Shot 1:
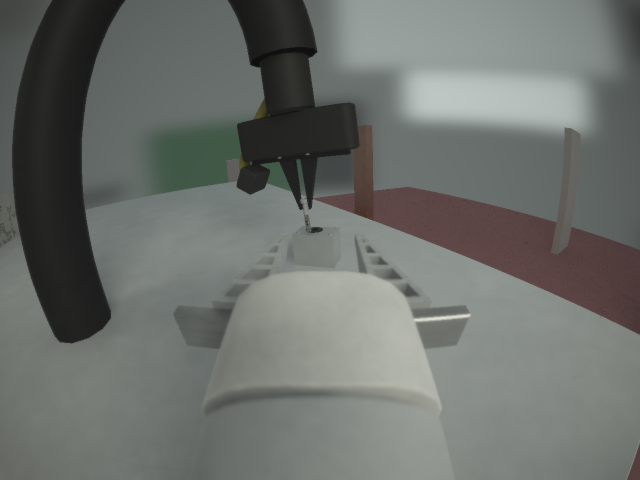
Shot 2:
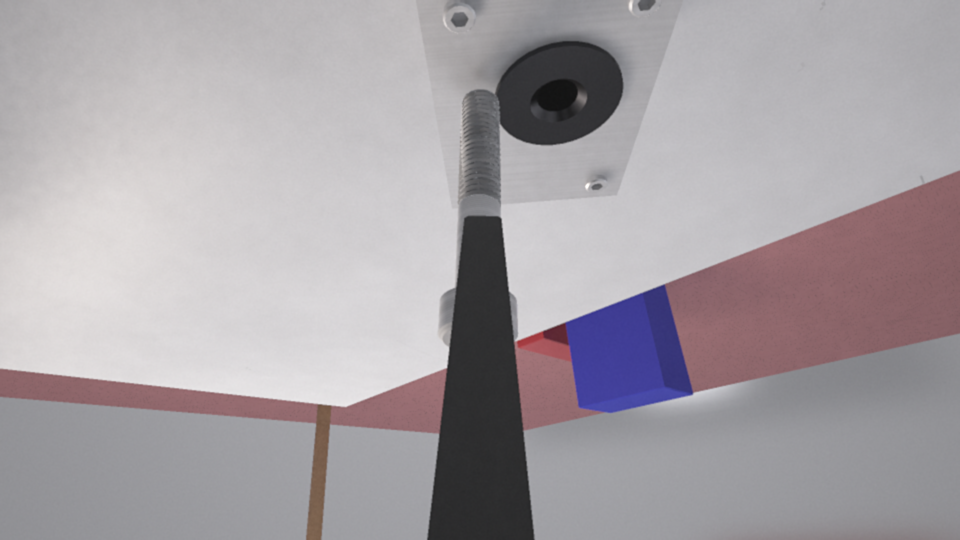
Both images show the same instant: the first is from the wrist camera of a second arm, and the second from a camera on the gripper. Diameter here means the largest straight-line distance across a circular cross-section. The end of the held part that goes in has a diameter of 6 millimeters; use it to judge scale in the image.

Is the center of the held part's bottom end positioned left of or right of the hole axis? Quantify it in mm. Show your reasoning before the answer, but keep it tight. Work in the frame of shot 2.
Tip at [480, 103], hole at [558, 101]
Gap along the axis ≈ 1.8 mm
Pushed straight in, it lands at [479, 95]
Its miss has a component of 77.1 px left
Scale that way ≈ 6.29 px/mm
Offset = 77.1 / 6.29 = 12.3 mm
So: left, 12.3 mm

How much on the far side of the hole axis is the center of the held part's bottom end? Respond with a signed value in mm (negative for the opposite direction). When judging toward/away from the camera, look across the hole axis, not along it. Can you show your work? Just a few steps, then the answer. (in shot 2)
Shot 2: tip at [480, 103], hole at [558, 101]
Shot 1: tip at [308, 230], hole at [314, 229]
Let g be the gap along the axis, d the offset away from shot 2's camera, and s the offset to the right in shot 2
s ≈ -12.2 mm
In shot 2 it looks -2.7 mm out along the axis: 0.71 g + 0.7 d + 0.07 s = -2.7
In shot 1 it looks -1.5 mm out along the axis: 0.96 g - 0.06 d + 0.28 s = -1.5
Solving: g = 1.7 mm, d = -4.4 mm
So: -4.4

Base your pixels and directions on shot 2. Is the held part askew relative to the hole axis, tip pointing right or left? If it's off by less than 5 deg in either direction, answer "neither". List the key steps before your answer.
Tip at [480, 103]
20 mm back along its center line: [479, 203]
If it were straight, that would be at [489, 209]
The difference has a component of 8.5 px left
At about 7.28 px/mm, that's 8.5 / 7.28 = 1.2 mm
Its tail end leans asin(1.2 / 20) = 3° that way, so its tip points right
So: neither

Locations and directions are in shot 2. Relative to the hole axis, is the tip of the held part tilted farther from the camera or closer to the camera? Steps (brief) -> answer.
Tip at [480, 103]
20 mm back along its center line: [479, 203]
If it were straight, that would be at [489, 209]
The difference has a component of 6.5 px closer to the camera
At about 4.27 px/mm, that's 6.5 / 4.27 = 1.5 mm
Its tail end leans asin(1.5 / 20) = 4° that way, so its tip points farther from the camera
So: farther
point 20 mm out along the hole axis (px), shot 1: [313, 213]
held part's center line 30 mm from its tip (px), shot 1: [305, 206]
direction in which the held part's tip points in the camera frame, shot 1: [0.13, 0.92, 0.37]
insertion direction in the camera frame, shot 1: [0.05, 0.94, 0.33]
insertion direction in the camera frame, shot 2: [-0.06, -0.89, 0.46]
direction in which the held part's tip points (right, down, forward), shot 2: [0.01, -0.86, 0.51]
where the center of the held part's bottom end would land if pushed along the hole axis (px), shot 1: [308, 232]

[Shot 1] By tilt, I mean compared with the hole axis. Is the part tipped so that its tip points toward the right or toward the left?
Its tip points toward the right.
